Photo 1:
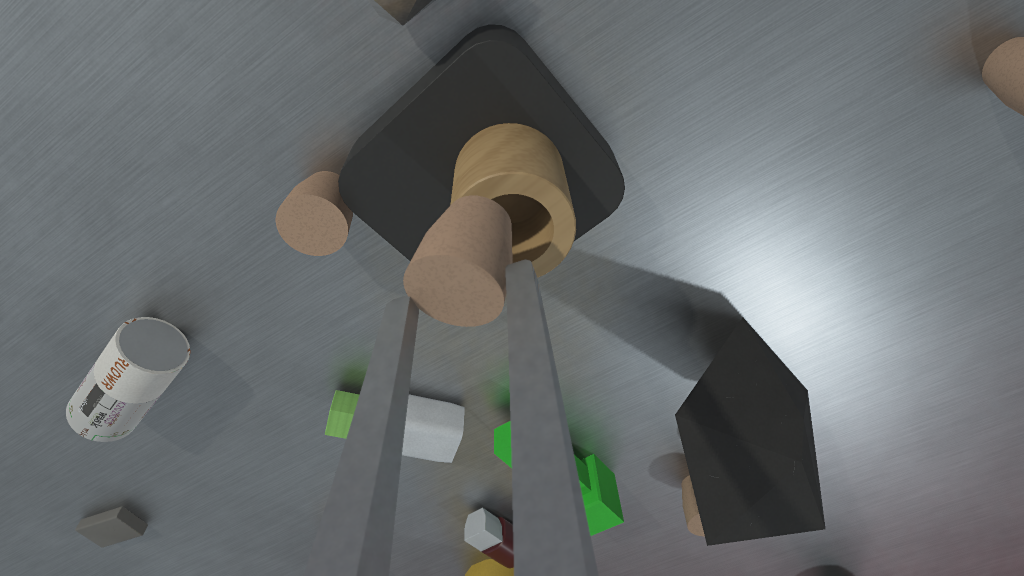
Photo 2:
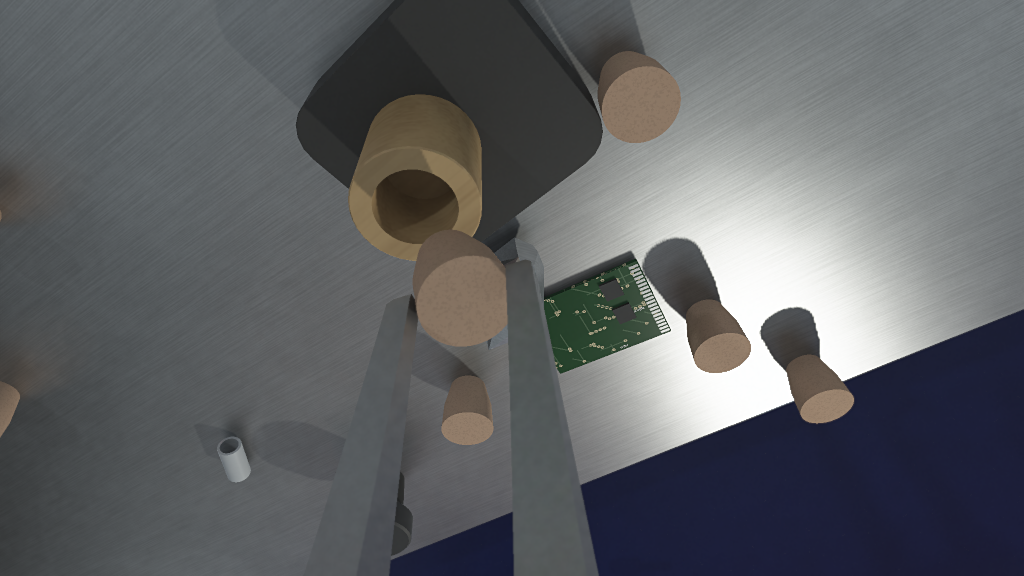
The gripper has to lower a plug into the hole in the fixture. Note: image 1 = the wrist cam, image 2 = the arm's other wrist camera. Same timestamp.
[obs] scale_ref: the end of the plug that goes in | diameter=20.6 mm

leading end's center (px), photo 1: (479, 221)
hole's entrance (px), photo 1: (512, 231)
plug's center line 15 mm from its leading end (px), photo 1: (463, 266)
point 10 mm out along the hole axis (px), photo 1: (513, 252)
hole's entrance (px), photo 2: (415, 208)
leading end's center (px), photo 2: (448, 259)
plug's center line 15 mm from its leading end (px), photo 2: (460, 285)
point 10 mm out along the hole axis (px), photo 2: (412, 230)
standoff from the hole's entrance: 0.99 cm
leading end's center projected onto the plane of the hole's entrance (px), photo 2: (450, 236)
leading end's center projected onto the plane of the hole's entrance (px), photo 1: (480, 202)

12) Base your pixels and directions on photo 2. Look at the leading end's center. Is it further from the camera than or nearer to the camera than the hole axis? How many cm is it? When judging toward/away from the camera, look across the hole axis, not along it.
0.71 cm further

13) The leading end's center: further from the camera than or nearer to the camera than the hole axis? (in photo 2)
further

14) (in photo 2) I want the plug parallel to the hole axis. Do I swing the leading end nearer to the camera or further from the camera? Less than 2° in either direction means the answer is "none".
nearer

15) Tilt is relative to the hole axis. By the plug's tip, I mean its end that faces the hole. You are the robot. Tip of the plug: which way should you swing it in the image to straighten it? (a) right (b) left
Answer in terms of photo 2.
a

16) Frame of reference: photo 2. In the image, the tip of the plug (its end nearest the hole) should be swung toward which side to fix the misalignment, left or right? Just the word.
right
